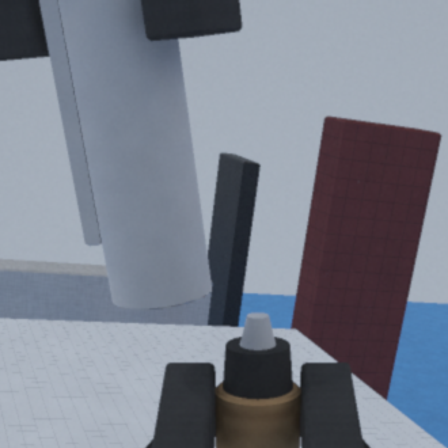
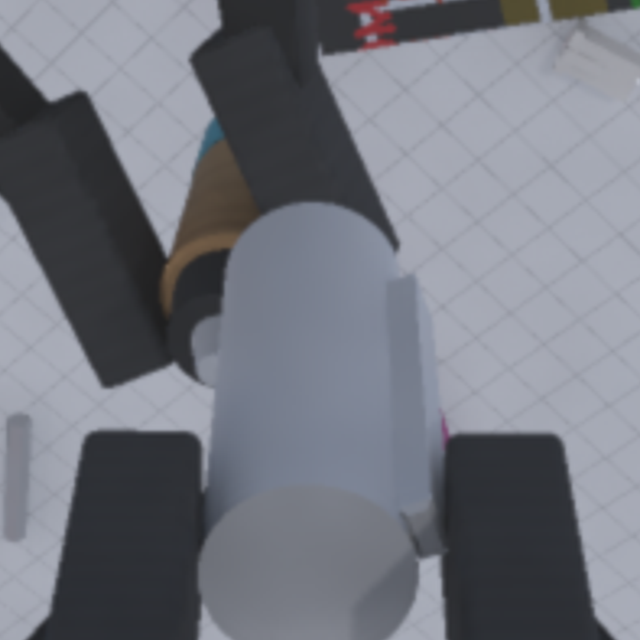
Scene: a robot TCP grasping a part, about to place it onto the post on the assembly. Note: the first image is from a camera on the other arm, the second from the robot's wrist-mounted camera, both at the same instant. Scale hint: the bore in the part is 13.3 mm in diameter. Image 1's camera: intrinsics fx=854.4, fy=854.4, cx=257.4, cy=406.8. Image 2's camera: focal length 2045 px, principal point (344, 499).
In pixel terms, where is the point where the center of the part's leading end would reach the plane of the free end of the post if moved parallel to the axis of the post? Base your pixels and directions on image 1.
(164, 328)
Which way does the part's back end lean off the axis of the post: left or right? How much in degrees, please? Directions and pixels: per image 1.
6° left
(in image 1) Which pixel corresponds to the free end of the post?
(257, 315)
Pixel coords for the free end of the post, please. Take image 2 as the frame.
(215, 371)
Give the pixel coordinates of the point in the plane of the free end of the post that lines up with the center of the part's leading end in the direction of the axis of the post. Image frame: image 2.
(318, 251)
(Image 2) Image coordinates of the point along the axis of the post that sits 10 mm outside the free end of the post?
(200, 431)
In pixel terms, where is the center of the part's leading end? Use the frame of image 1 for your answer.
(162, 295)
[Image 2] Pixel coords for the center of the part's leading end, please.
(312, 281)
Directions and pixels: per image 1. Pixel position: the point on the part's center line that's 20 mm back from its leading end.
(142, 164)
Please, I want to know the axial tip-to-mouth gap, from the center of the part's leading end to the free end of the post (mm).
5.3
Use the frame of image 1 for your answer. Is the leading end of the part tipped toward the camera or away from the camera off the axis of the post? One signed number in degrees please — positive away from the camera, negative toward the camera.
1
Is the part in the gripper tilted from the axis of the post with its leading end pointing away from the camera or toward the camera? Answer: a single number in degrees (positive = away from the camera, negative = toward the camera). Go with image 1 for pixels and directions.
1
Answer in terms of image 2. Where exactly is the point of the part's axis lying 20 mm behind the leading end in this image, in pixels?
(311, 394)
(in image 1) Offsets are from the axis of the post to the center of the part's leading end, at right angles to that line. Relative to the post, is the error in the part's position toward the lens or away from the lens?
Toward the lens
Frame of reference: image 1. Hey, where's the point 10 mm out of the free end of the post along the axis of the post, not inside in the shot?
(257, 256)
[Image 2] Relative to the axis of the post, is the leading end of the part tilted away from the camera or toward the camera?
Away
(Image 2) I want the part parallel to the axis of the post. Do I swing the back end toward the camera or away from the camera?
Away
